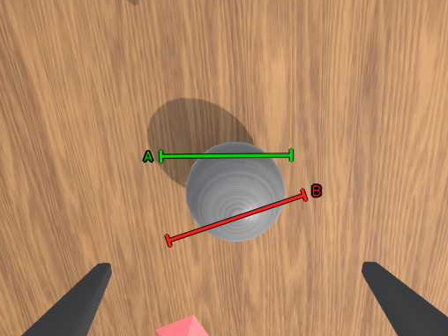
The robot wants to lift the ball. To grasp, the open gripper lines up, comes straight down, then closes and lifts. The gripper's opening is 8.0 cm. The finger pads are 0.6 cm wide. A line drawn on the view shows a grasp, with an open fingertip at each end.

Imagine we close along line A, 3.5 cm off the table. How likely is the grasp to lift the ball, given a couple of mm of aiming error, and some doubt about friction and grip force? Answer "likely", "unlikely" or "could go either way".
unlikely
